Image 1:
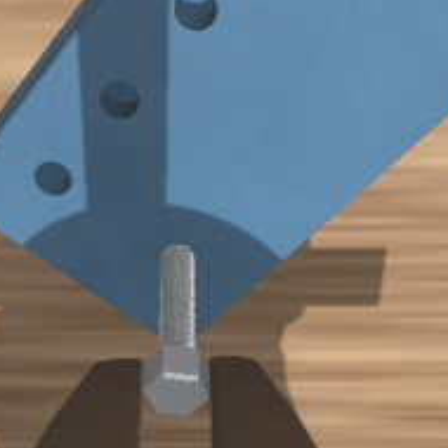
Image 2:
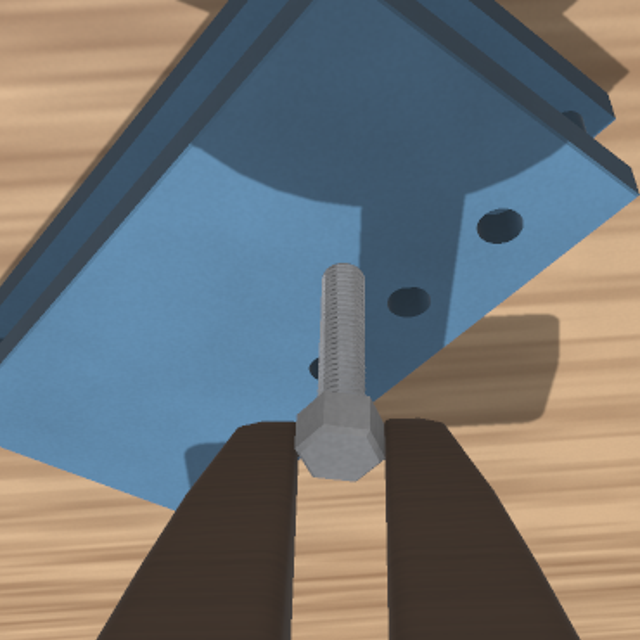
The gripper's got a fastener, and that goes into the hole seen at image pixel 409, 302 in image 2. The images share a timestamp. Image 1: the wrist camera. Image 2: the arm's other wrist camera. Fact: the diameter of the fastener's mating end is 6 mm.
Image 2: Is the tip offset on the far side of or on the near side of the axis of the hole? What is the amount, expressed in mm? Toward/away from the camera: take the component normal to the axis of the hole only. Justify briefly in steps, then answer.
Image 2: tip at (343, 278), hole at (409, 302)
Image 1: tip at (178, 256), hole at (119, 99)
Let g be the gap along the axis, d the offset away from image 2's camera, and s the offset to the right in image 2
s ≈ -9.5 mm
In image 2 it looks -4.2 mm out along the axis: 0.73 g + 0.69 d + 0.03 s = -4.2
In image 1 it looks 22.7 mm out along the axis: 0.43 g - 0.84 d + 0.33 s = 22.7
Solving: g = 16.0 mm, d = -22.6 mm
So: 22.6 mm to the near side
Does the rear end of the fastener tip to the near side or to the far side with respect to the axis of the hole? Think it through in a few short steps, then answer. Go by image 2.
Tip at (343, 278)
30 mm back along its center line: (340, 440)
If it were straight, that would be at (353, 455)
The difference has a component of 14.8 px to the near side
At about 4.93 px/mm, that's 14.8 / 4.93 = 3.0 mm
Its rear end leans asin(3.0 / 30) = 6° that way, so its tip points to the far side
So: near side
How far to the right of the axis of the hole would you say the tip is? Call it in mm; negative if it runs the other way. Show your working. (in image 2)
Tip at (343, 278), hole at (409, 302)
Gap along the axis ≈ 15.9 mm
Pushed straight in, it lands at (339, 201)
Its miss has a component of 61.2 px left
Scale that way ≈ 6.45 px/mm
Offset = 61.2 / 6.45 = 9.5 mm
So: -9.5
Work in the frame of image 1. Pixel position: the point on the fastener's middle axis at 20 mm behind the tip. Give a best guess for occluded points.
(177, 337)
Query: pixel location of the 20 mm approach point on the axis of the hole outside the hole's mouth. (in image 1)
(104, 154)
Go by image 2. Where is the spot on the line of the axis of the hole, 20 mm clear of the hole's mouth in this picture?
(419, 397)
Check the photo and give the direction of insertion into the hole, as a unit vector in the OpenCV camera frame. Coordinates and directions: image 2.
[-0.07, -0.79, 0.61]
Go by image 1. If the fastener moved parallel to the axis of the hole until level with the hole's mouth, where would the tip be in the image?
(183, 209)
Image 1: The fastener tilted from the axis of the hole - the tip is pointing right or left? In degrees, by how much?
4 deg left
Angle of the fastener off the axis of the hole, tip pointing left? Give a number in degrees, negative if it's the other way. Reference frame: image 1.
4
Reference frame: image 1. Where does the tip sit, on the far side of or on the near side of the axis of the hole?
far side
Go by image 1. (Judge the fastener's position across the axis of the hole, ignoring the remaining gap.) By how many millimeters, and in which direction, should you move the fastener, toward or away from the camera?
19.4 mm toward the camera
